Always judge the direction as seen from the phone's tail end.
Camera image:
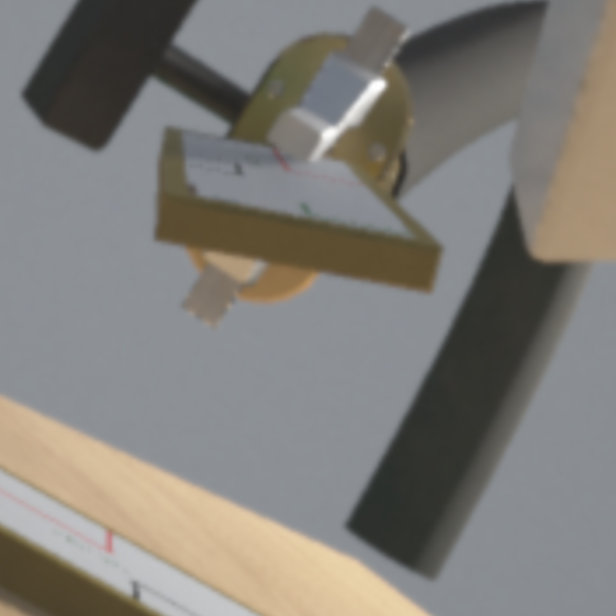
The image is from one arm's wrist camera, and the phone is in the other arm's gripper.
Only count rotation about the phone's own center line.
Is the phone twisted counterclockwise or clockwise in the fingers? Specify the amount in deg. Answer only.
clockwise, 20°
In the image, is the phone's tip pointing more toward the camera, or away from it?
toward
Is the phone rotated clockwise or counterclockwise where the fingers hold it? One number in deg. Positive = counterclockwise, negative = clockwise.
-20
